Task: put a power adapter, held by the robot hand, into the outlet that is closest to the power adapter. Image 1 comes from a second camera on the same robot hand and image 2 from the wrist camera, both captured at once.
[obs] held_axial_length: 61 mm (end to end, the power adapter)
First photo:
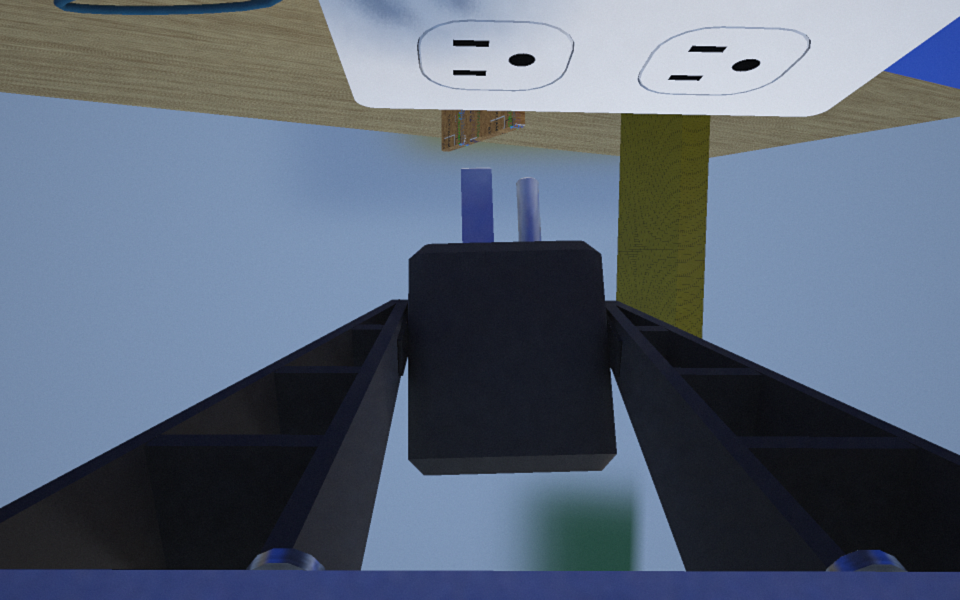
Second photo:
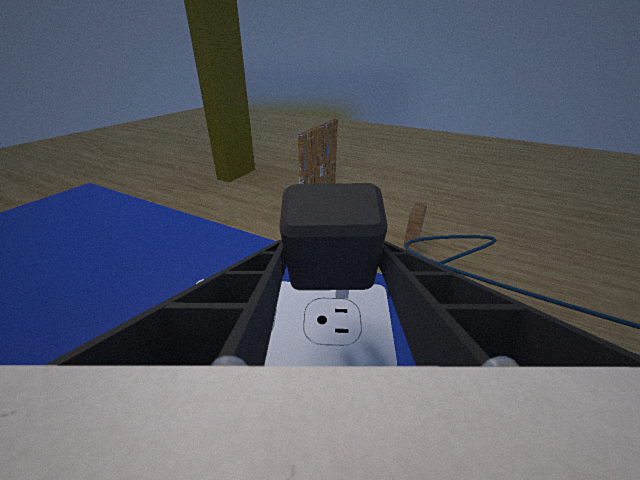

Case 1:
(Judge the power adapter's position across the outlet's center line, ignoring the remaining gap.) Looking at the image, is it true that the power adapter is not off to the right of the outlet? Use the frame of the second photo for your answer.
Yes
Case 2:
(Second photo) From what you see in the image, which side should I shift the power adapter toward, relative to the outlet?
The right
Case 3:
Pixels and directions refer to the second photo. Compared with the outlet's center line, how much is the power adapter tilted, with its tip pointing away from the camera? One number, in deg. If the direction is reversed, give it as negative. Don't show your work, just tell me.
8
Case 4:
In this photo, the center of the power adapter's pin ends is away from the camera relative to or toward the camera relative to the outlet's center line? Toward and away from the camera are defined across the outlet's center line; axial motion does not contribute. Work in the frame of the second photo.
away
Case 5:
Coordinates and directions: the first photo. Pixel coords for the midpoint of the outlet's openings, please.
(494, 59)
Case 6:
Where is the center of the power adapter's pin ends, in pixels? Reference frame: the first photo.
(499, 181)
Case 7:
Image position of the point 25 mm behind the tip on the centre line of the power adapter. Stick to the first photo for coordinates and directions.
(504, 293)
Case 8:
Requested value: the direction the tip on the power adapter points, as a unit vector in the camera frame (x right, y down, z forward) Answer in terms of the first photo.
[-0.03, -0.97, 0.25]
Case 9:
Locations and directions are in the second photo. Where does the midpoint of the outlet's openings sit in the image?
(332, 320)
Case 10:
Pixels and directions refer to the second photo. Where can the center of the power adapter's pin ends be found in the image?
(331, 286)
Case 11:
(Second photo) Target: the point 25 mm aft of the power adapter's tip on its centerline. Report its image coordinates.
(331, 259)
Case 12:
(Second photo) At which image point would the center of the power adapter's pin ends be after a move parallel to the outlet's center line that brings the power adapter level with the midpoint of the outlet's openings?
(329, 313)
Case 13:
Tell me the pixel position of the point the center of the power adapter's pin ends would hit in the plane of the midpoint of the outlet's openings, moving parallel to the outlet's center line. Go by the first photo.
(500, 69)
